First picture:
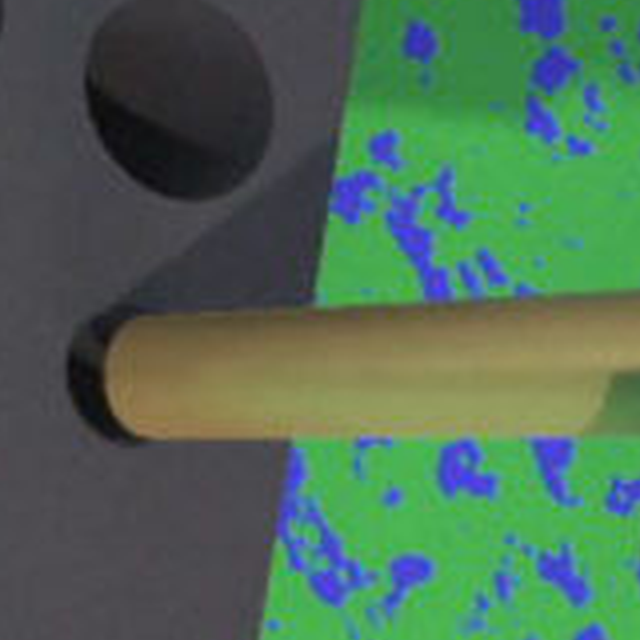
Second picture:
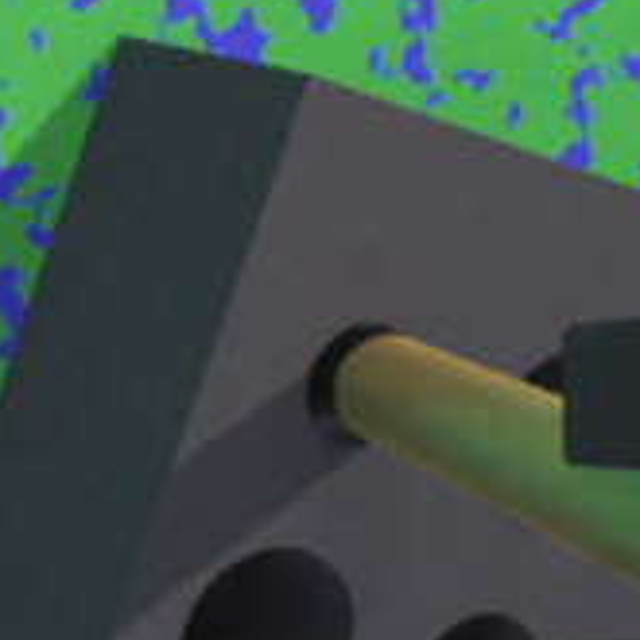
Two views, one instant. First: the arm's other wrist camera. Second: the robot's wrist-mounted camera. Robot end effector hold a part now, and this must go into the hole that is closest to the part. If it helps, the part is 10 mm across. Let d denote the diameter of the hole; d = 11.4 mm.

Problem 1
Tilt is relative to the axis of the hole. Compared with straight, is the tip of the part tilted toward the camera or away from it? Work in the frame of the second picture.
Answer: The tip is tilted 17° away from the camera.

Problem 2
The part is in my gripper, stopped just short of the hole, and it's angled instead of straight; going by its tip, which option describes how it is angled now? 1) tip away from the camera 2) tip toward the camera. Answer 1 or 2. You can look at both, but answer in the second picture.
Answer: 1

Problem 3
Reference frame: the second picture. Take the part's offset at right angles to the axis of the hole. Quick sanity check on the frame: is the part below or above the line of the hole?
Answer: Above

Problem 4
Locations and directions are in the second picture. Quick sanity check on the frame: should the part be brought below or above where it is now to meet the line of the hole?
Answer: Below
